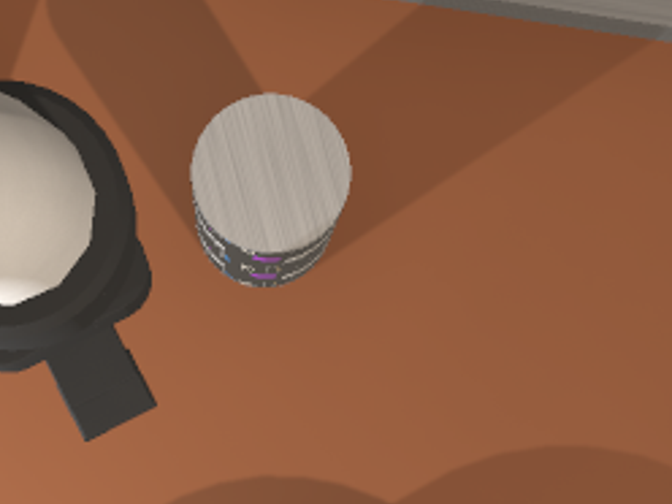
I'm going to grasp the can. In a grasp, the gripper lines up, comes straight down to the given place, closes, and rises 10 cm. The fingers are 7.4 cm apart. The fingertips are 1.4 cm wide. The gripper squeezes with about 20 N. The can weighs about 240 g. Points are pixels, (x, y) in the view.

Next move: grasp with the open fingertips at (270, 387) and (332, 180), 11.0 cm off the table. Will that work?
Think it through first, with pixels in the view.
Way in: a finger hits the can at (321, 138).
Answer: No
